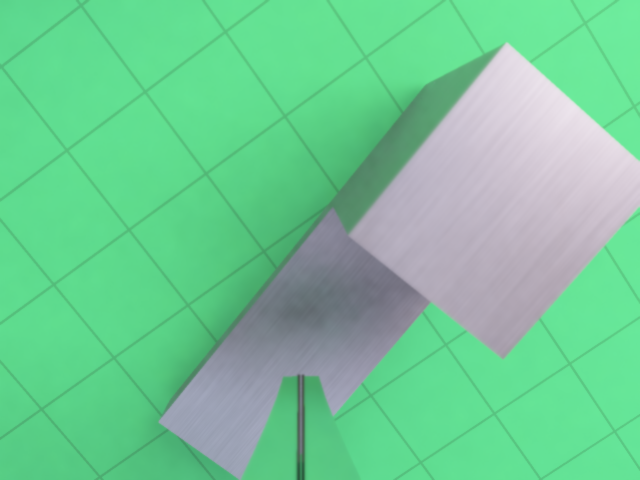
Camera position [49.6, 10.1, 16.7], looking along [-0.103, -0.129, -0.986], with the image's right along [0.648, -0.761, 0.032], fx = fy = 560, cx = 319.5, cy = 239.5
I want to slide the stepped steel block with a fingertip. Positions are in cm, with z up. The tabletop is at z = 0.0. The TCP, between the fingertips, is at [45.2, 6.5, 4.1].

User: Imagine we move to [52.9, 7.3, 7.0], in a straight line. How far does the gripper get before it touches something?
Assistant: About 3.4 cm

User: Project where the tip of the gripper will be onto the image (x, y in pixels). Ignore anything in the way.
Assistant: [551, 113]

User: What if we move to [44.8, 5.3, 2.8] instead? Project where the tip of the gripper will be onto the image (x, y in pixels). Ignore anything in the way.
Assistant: [323, 407]

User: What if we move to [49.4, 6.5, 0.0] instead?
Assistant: [390, 233]

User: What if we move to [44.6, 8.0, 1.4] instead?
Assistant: [246, 334]

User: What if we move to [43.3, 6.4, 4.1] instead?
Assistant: [249, 452]

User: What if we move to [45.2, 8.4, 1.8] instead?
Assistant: [246, 312]
